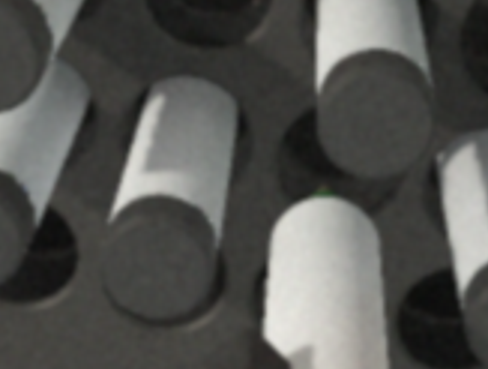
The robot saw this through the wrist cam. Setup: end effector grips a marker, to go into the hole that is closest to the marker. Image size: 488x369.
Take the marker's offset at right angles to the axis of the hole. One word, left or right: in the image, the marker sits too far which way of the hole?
left
